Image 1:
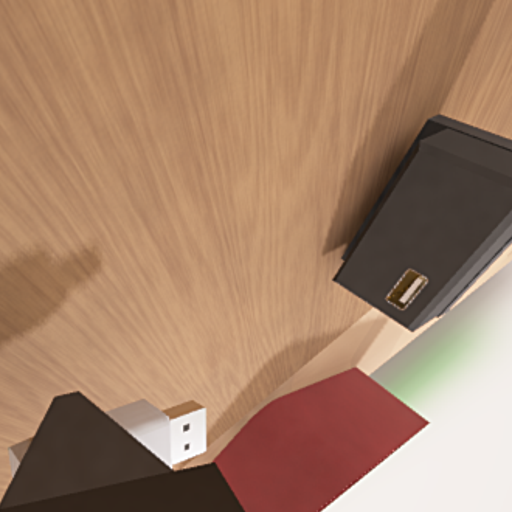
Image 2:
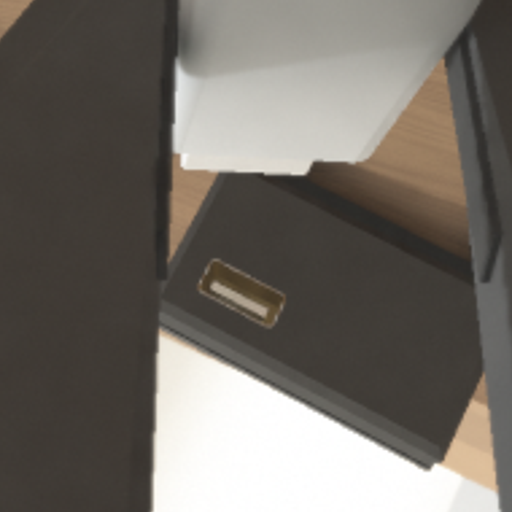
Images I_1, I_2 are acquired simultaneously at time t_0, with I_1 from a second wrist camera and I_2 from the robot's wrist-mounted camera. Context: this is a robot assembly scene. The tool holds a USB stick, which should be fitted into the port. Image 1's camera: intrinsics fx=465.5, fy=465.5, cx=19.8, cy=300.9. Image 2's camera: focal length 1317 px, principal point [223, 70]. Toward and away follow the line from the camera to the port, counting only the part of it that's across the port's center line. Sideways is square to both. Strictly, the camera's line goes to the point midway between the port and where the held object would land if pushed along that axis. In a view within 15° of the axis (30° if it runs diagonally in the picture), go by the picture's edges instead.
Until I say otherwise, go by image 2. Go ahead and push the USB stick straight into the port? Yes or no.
No. Tilt the USB stick's back end 8° to the left and 4° toward the bottom of the picture, pivoting on its leading end. Turn it 28° clockwise, as seen from its back end. Shift the USB stick 0.9 mm to the right and 1.6 mm toward the top of the picture. Then slide it straight in.
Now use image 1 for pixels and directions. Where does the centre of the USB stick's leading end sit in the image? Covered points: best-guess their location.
[199, 425]
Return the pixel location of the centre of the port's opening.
[406, 289]
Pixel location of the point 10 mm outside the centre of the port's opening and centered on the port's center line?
[385, 302]
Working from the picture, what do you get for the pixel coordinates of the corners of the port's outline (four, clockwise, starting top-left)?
[409, 269], [428, 279], [402, 309], [386, 299]
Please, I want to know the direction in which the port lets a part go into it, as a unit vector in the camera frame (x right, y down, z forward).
[0.87, -0.37, 0.33]
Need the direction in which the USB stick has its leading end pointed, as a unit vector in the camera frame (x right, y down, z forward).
[0.92, -0.22, 0.31]
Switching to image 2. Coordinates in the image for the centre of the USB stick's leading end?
[244, 150]
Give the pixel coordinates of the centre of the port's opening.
[241, 293]
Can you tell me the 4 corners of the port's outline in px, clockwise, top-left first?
[213, 259], [285, 297], [270, 327], [198, 288]
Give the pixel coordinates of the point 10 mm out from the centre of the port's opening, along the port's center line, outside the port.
[242, 281]
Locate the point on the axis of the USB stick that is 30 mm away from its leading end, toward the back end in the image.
[307, 15]
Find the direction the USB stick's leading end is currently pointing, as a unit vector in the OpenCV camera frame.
[-0.14, 0.40, 0.91]
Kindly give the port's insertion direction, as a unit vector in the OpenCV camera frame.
[0.00, 0.34, 0.94]
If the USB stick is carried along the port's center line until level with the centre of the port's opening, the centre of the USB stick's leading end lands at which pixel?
[236, 303]
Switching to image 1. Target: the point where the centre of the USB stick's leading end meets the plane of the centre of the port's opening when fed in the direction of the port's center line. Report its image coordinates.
[412, 293]
